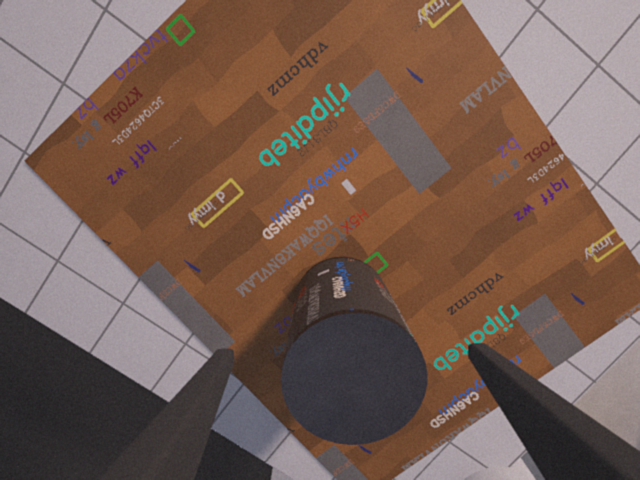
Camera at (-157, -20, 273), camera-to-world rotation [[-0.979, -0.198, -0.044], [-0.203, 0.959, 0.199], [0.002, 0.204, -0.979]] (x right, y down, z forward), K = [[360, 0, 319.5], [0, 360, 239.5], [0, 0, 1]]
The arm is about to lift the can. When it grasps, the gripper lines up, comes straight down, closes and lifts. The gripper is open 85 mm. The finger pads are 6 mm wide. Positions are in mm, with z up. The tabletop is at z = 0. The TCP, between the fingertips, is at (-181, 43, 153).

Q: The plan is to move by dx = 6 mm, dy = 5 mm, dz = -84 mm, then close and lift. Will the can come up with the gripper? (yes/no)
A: no

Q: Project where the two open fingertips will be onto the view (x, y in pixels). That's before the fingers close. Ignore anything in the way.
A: (255, 287) and (398, 284)

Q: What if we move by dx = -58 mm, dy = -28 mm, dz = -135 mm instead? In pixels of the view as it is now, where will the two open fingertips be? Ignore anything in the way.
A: (363, 238) and (481, 235)

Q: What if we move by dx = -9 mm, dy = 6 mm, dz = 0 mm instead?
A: (256, 374) and (486, 369)
